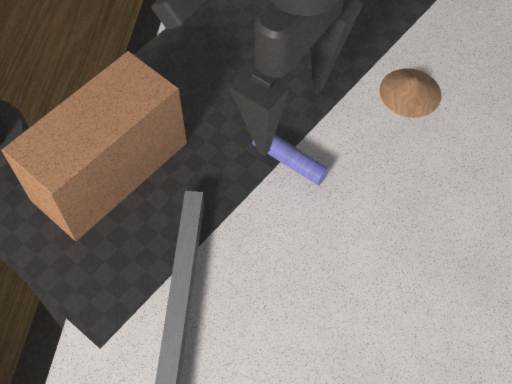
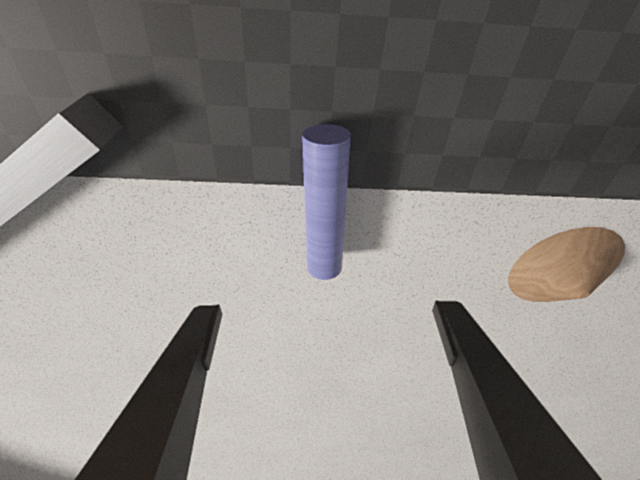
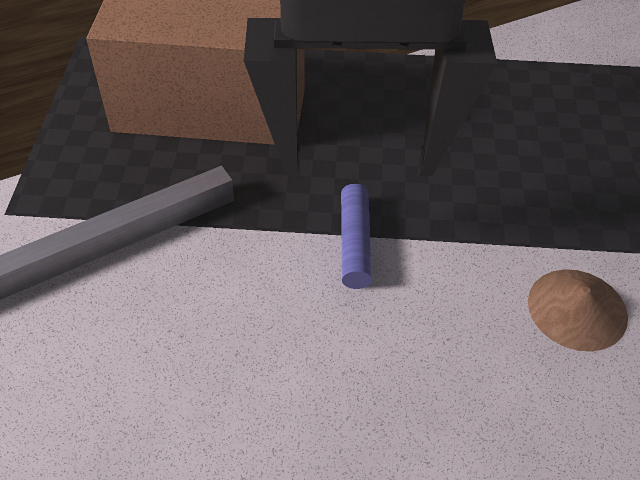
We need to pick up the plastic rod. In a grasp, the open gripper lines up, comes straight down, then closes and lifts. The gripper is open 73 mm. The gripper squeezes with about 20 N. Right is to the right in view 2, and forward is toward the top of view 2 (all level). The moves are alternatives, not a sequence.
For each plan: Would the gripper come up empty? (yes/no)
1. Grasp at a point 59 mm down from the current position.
no
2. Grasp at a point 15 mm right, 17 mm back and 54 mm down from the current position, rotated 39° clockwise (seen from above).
yes
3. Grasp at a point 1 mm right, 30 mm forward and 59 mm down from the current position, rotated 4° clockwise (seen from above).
no
